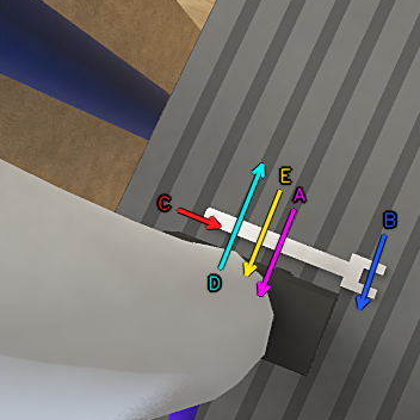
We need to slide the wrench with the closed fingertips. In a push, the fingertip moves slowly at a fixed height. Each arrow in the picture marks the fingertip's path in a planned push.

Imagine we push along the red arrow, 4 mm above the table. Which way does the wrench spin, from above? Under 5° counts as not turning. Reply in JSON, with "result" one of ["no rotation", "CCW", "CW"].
{"result": "no rotation"}
